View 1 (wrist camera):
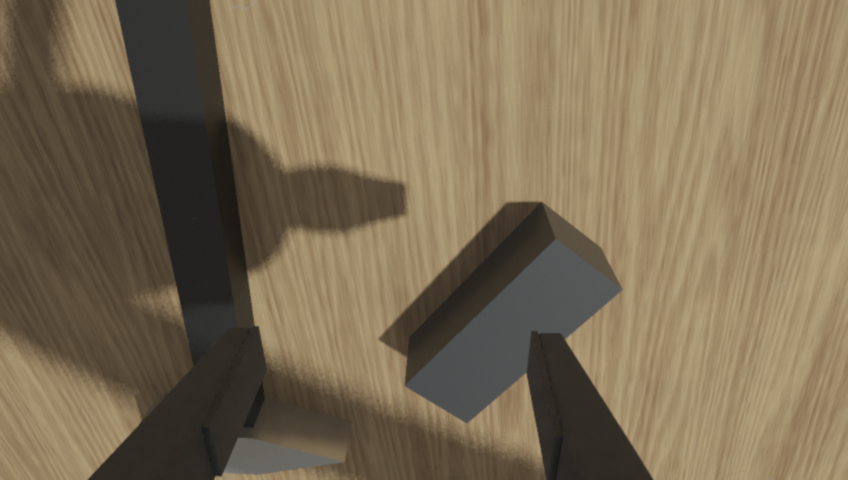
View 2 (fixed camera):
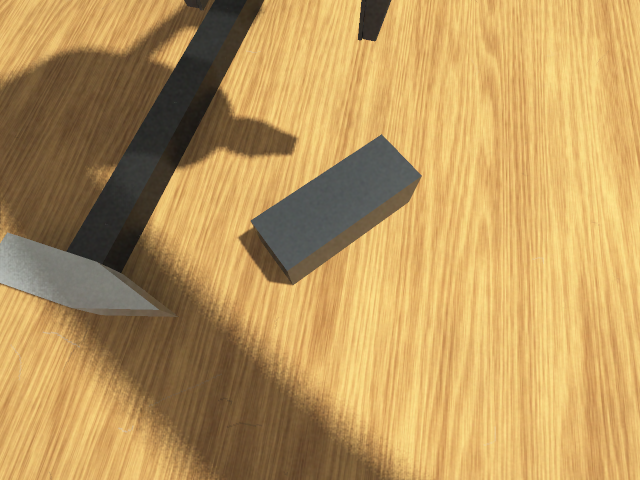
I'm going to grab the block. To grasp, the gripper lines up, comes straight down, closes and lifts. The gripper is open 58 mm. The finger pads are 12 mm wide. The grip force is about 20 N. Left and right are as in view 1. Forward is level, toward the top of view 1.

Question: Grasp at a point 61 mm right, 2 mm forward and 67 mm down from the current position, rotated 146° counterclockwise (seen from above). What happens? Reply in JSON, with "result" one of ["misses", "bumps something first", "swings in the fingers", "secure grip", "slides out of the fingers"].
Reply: {"result": "misses"}
